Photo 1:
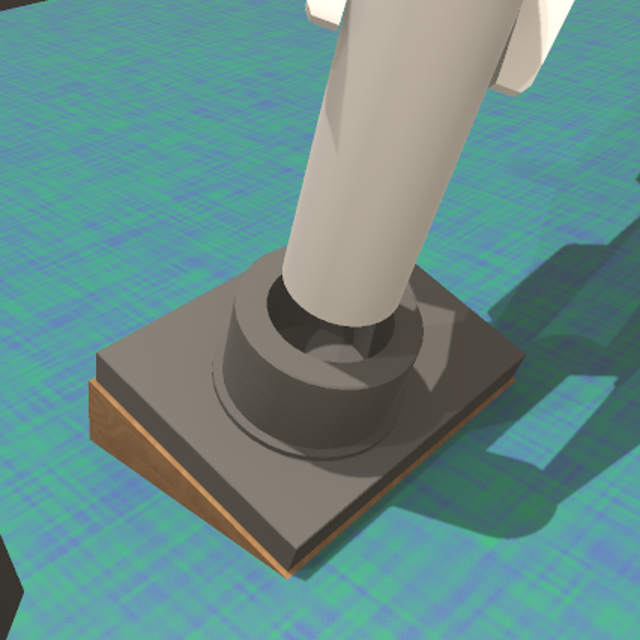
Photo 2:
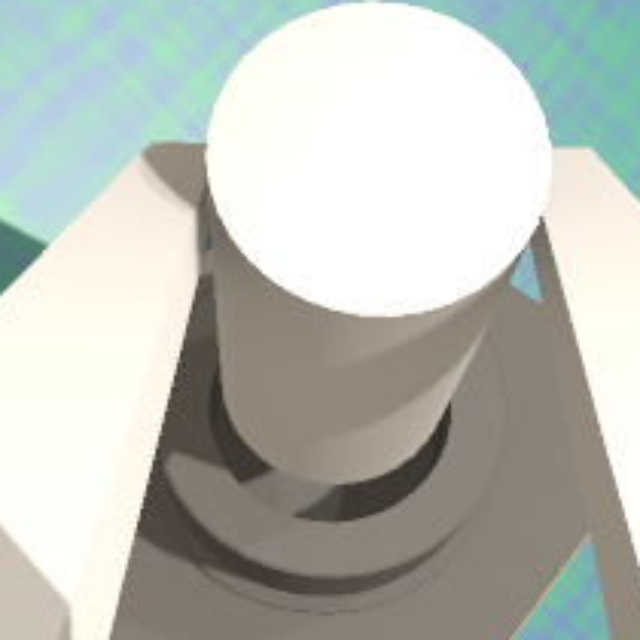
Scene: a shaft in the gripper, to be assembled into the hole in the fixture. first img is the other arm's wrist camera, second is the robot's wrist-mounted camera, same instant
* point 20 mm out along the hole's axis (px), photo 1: (355, 238)
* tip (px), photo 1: (342, 280)
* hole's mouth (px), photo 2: (330, 407)
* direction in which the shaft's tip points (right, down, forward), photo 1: [-0.26, 0.58, 0.77]
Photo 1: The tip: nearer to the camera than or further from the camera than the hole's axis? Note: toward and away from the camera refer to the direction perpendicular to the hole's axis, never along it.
nearer
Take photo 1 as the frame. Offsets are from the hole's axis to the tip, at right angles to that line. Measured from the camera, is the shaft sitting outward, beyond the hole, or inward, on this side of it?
Inward
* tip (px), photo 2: (334, 377)
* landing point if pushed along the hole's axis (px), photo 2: (330, 398)
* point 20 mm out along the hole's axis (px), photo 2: (339, 364)
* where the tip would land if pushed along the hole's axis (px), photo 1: (331, 315)
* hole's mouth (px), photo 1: (331, 311)
